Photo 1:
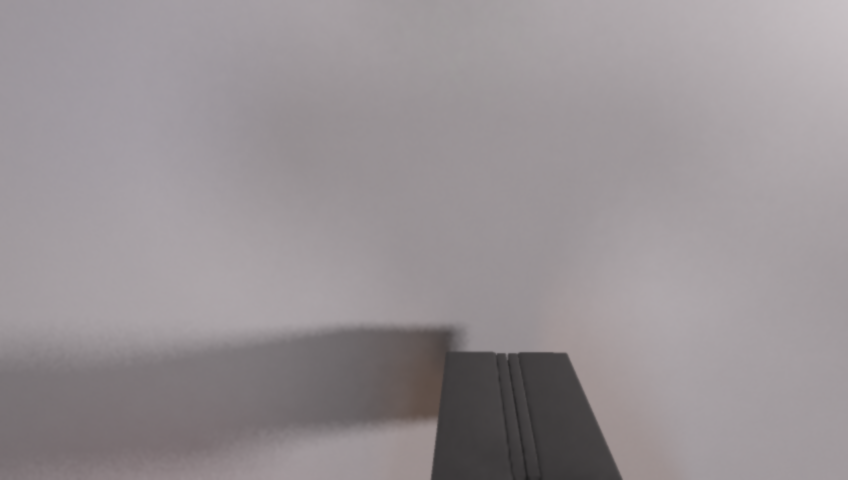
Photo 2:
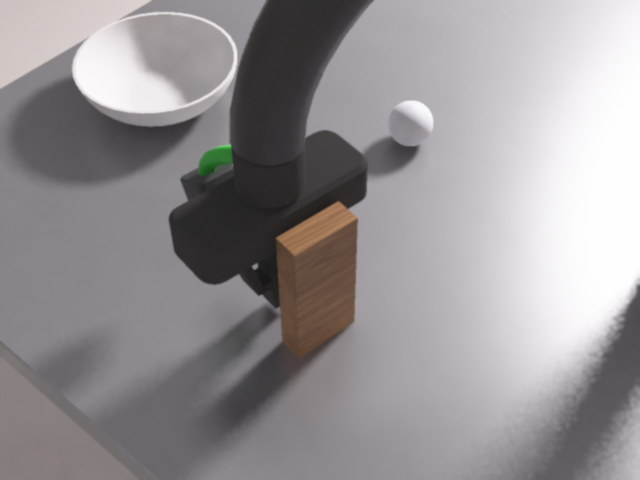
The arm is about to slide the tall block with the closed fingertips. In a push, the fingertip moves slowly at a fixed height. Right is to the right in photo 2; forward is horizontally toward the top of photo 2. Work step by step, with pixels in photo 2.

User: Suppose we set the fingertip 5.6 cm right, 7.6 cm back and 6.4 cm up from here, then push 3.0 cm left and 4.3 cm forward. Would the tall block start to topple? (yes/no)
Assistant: Center of mass: (317, 282)
Path: (349, 323) to (307, 277)
The push is 7.3 cm up, and the edge of the base is 1.3 cm past the center of mass.
Tipping takes table friction over about 0.2, and most tables have more.
Answer: yes
